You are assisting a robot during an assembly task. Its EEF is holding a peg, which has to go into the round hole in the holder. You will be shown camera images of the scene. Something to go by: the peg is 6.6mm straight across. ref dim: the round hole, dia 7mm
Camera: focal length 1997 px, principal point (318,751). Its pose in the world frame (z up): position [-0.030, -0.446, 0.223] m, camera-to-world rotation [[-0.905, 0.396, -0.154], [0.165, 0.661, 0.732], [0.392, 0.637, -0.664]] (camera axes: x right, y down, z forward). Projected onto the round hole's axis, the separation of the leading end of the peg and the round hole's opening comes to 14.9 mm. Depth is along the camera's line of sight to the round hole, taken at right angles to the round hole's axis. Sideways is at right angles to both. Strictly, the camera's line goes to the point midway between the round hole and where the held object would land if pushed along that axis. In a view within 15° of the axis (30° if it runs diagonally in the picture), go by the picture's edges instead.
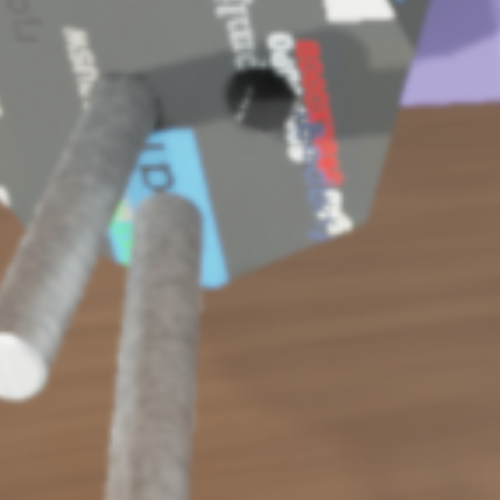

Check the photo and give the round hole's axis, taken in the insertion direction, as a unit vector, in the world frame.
[-0.56, 0.00, -0.83]
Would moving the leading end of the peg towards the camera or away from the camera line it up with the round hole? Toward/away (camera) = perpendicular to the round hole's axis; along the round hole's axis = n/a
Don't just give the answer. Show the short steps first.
Tip at (169,219), round hole at (261,101)
Gap along the axis ≈ 14.9 mm
Pushed straight in, it lands at (205,128)
Its miss has a component of 47.4 px away from the camera
Scale that way ≈ 9.03 px/mm
Offset = 47.4 / 9.03 = 5.2 mm
=> towards
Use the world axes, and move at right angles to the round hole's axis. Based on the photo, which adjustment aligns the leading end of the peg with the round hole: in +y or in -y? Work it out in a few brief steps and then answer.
Move right ≈ 4.0 mm, along [-0.72, 0.50, 0.49]
Move away from the camera ≈ -5.2 mm, along [0.41, 0.87, -0.28]
y: 4.0 × 0.5 + -5.2 × 0.87 = -2.5 mm
=> -y
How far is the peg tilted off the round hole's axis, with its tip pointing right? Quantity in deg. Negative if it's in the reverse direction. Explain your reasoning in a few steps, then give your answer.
Tip at (169,219)
30 mm back along its center line: (152,443)
If it were straight, that would be at (83,433)
The difference has a component of 67.4 px right
At about 12.42 px/mm, that's 67.4 / 12.42 = 5.4 mm
Its tail end leans asin(5.4 / 30) = 10° that way, so its tip points left
=> -10
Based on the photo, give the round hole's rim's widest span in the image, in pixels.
75
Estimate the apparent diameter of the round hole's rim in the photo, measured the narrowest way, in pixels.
64
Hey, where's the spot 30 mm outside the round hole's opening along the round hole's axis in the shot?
(189,294)
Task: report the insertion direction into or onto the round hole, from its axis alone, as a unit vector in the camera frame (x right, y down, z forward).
[0.18, -0.75, 0.64]
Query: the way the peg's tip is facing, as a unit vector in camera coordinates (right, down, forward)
[0.00, -0.78, 0.63]
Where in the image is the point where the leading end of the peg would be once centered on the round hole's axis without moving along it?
(227,192)
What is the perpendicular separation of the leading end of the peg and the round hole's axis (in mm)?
6.6
